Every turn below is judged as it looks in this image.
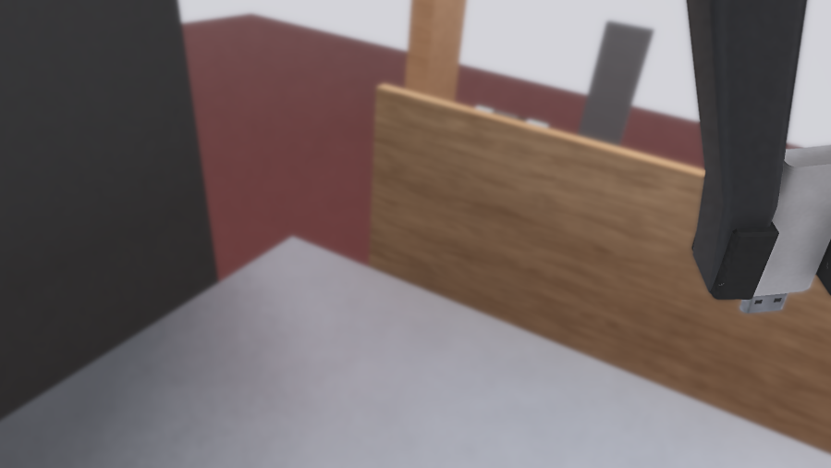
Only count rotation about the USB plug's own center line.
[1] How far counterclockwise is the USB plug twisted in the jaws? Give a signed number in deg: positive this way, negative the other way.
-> 5.1

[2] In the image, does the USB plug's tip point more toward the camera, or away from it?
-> Away
